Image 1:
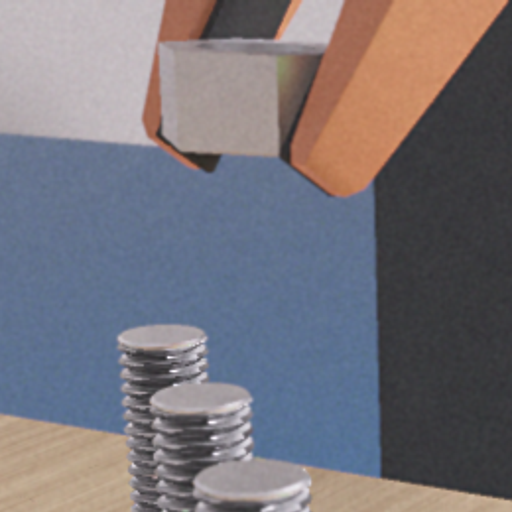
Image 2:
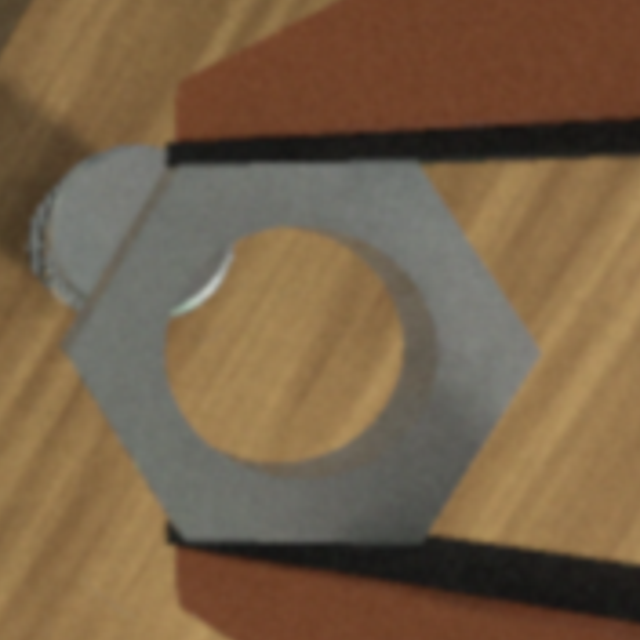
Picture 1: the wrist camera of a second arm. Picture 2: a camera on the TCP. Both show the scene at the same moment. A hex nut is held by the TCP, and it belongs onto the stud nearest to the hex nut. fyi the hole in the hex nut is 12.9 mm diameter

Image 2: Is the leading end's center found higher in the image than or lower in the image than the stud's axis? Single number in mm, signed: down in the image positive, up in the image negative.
7
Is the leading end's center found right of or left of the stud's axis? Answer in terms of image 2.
Right
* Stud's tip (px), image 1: (200, 395)
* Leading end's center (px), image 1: (258, 143)
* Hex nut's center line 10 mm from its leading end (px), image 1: (255, 48)
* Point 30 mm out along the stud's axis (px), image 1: (183, 132)
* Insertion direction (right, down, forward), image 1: [-0.01, 0.93, 0.37]
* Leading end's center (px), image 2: (273, 344)
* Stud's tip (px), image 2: (141, 232)
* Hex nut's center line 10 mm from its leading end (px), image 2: (299, 352)
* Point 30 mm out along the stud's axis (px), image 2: (178, 222)
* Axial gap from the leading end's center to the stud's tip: 29 mm
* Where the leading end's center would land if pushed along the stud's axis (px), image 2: (222, 335)
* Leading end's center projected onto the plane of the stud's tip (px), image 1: (270, 397)
